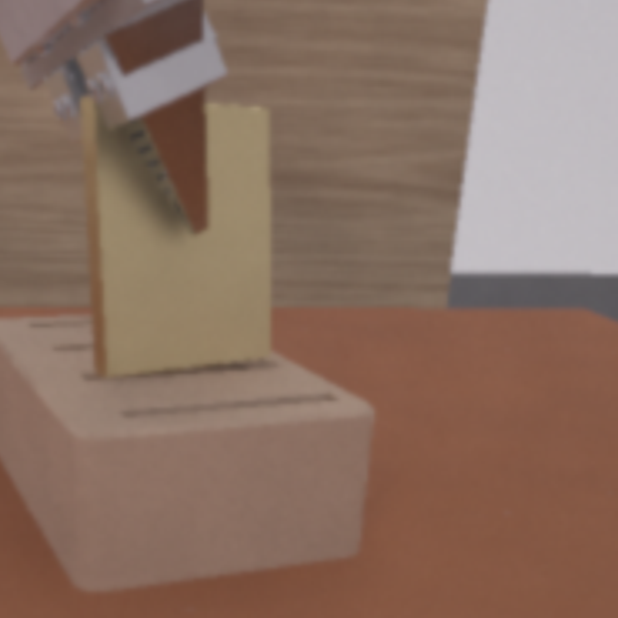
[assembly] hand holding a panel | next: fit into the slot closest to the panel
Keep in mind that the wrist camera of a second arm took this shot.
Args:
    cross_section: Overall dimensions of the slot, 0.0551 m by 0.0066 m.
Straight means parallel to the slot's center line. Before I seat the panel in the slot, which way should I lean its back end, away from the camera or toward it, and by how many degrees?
Toward the camera, by 7 degrees.
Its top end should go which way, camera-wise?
Toward the camera.
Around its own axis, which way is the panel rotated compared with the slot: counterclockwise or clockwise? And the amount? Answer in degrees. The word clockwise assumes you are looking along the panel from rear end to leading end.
18° counterclockwise
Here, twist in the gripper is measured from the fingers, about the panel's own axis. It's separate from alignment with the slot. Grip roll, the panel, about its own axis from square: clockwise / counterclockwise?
counterclockwise
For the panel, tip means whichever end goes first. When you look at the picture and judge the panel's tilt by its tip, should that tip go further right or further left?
The tip should go further left.
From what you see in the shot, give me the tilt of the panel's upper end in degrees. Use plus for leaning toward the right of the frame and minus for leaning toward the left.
-3°
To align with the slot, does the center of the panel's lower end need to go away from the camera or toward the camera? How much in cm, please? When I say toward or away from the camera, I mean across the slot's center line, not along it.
Hard to tell from this view: somewhere between 0.80 cm toward and 0.70 cm away. A closer look or another angle would help.
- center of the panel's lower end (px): (187, 366)
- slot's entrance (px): (184, 370)
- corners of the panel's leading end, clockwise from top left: (94, 375), (256, 356), (269, 357), (107, 377)
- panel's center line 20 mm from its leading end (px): (185, 287)
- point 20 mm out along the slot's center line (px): (186, 294)
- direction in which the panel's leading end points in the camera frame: [0.03, 0.96, 0.29]
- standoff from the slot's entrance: 0.23 cm
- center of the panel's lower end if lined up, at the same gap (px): (184, 361)
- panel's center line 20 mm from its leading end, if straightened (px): (189, 288)
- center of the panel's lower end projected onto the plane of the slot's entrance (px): (186, 374)
